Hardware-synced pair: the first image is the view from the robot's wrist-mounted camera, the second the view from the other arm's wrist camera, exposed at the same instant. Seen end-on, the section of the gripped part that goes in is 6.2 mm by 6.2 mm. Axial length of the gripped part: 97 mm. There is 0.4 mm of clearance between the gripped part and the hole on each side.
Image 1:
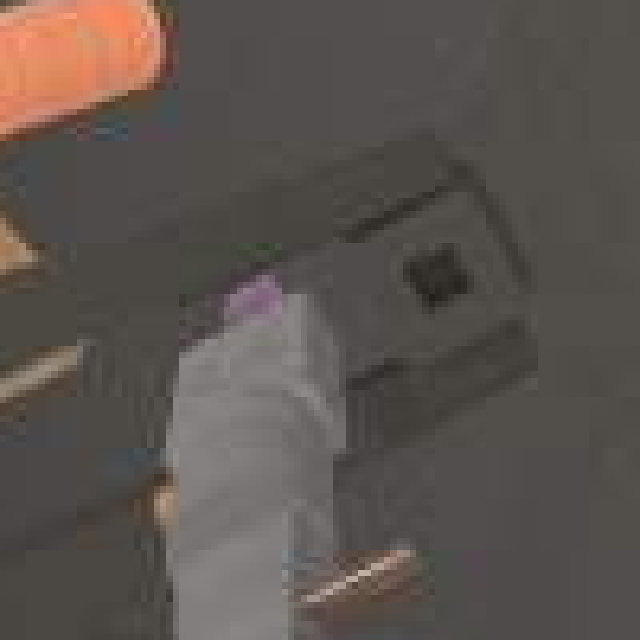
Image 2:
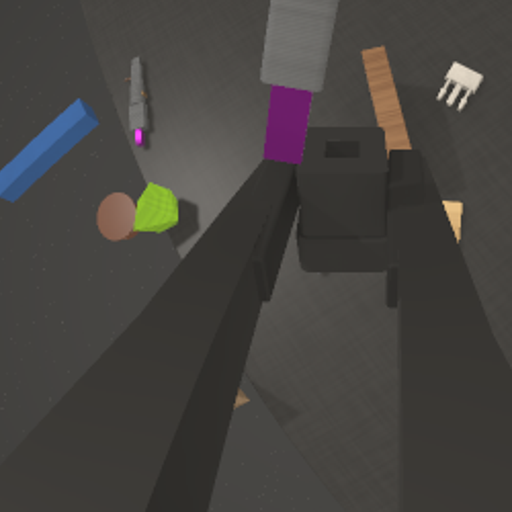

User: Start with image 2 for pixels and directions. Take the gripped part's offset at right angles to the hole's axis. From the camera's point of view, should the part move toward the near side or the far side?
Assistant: Toward the far side.
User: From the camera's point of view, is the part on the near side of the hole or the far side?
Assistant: The near side.
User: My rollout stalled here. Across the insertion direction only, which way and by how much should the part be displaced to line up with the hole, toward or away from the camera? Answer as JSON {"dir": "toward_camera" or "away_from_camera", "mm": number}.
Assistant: {"dir": "away_from_camera", "mm": 19.3}
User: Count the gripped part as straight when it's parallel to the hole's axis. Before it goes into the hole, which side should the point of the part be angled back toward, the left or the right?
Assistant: It should be angled back toward the right.
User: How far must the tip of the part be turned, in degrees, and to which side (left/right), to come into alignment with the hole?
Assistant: 11.4 degrees, right
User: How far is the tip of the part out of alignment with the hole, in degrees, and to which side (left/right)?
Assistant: 11.4 degrees, left
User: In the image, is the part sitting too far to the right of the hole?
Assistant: No
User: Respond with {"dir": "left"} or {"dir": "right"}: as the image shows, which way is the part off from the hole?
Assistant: {"dir": "left"}
